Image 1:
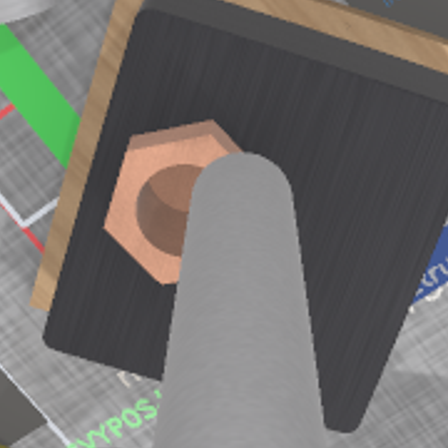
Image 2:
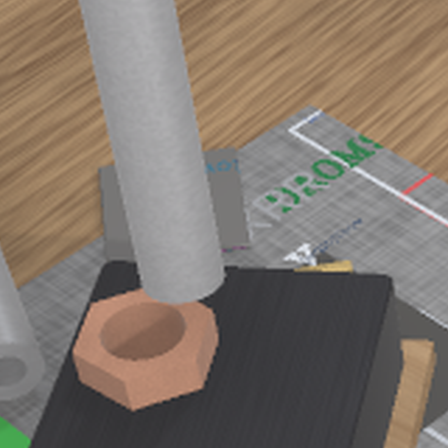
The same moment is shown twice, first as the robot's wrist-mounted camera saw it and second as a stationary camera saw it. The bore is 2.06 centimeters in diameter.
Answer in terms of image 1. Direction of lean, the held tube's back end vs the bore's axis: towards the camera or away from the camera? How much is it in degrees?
Towards, 6°
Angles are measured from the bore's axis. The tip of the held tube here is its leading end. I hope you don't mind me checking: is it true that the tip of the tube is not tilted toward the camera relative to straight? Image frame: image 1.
Yes
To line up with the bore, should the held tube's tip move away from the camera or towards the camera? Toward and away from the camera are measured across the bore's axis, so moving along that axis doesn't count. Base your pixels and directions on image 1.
Away
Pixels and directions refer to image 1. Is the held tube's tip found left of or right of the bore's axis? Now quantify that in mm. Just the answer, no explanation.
Right, 11.0 mm
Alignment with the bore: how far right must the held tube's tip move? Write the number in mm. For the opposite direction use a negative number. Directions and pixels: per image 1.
-11.0
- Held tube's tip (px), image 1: x=241, y=201
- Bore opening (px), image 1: x=185, y=211
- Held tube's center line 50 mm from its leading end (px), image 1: x=241, y=287
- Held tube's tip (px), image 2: x=183, y=279
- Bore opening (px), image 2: x=143, y=331
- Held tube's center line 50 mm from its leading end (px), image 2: x=146, y=98
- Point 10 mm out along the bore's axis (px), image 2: x=135, y=300
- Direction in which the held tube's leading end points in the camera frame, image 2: [0.02, 0.75, 0.66]
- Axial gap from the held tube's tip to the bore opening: 9.2 mm
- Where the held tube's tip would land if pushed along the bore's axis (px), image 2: x=190, y=307
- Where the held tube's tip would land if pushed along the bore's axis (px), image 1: x=242, y=185
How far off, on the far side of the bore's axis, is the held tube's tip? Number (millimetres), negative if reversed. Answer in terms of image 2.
4.8
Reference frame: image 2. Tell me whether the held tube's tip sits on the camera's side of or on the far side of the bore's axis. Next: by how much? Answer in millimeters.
Far side, 4.8 mm
